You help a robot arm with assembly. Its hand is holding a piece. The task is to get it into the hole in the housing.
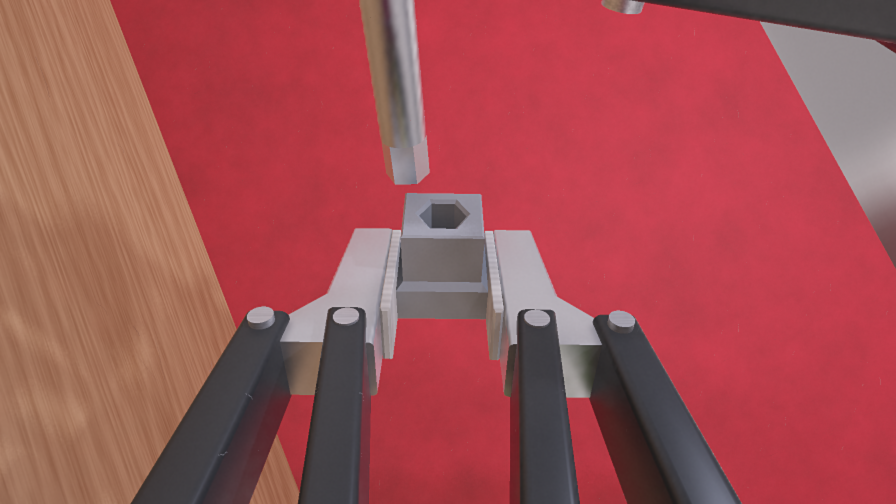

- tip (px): (408, 175)
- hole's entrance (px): (443, 213)
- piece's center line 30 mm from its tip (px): (391, 39)
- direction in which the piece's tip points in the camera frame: [0.05, 0.72, 0.69]
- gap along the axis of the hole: 2.1 mm
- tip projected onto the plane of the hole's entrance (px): (408, 183)
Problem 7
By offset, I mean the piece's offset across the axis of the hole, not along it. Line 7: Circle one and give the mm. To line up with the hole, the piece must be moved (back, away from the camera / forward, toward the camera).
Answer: Forward, toward the camera, 11.3 mm
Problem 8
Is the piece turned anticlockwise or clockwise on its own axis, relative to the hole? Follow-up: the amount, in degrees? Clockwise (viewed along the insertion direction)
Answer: clockwise, 2°
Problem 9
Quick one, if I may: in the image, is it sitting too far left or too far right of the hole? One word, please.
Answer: left
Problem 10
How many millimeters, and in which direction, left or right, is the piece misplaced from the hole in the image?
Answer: 7.3 mm, left
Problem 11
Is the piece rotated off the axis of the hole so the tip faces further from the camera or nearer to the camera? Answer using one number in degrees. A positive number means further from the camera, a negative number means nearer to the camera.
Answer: 2
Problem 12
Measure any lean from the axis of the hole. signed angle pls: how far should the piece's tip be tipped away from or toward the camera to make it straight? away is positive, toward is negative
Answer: -2°
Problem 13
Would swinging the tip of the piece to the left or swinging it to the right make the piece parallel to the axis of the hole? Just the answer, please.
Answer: left
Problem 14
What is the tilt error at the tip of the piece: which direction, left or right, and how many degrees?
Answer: Right, 4°
